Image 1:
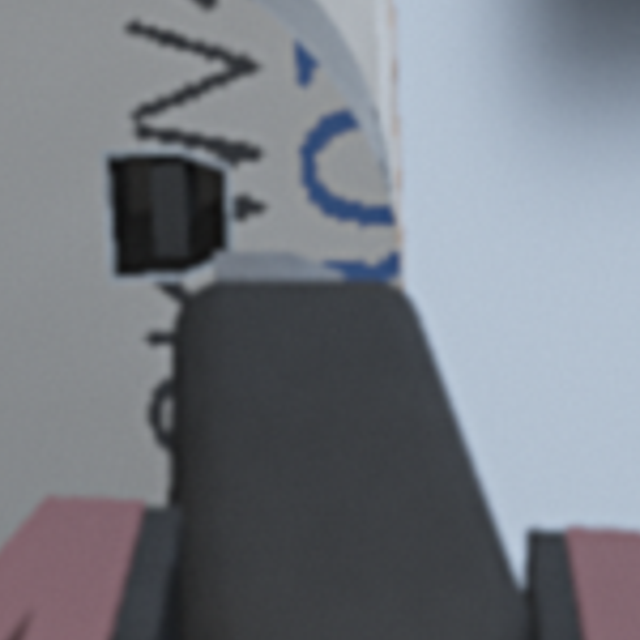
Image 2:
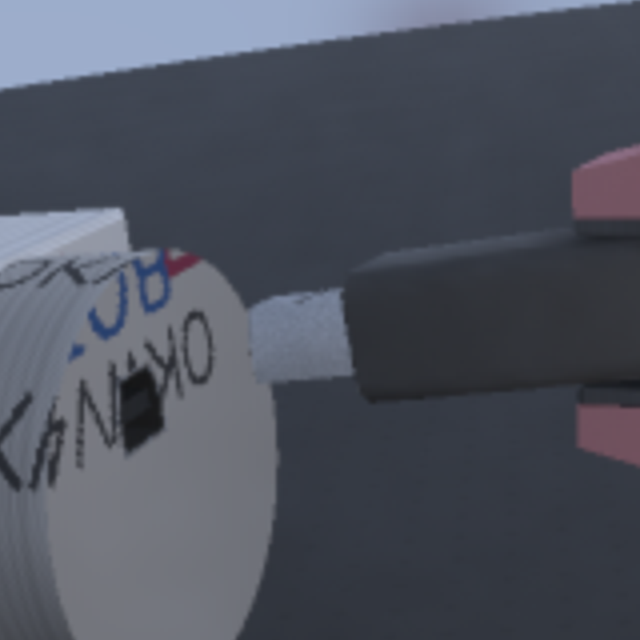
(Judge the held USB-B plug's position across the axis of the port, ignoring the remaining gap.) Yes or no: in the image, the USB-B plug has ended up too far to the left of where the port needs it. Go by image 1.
No
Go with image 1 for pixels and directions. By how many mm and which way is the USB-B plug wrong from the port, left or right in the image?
7.3 mm right
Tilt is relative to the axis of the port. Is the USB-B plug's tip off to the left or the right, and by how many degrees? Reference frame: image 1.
The left, 5°
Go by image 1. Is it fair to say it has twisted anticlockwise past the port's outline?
No
